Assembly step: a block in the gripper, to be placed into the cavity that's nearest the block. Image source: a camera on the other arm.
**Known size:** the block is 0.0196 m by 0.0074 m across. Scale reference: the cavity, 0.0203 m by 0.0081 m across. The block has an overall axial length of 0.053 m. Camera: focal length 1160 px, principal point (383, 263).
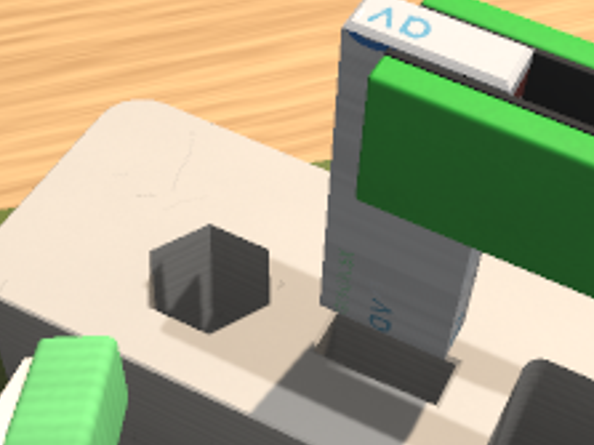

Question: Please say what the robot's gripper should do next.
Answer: It's lined up and straight, so push it straight in.

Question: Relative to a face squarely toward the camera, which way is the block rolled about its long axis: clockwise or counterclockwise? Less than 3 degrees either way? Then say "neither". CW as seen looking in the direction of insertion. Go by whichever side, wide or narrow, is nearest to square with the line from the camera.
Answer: Clockwise

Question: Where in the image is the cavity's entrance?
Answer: (385, 355)

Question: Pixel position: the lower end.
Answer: (391, 316)

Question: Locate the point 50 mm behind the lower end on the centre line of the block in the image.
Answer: (435, 56)

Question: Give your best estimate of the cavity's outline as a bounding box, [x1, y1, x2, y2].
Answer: [313, 310, 457, 403]

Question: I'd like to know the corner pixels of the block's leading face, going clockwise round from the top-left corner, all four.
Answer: (344, 276), (457, 325), (441, 356), (325, 306)

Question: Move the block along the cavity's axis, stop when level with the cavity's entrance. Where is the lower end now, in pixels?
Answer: (385, 355)

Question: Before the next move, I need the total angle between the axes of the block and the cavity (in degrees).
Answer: 0 degrees
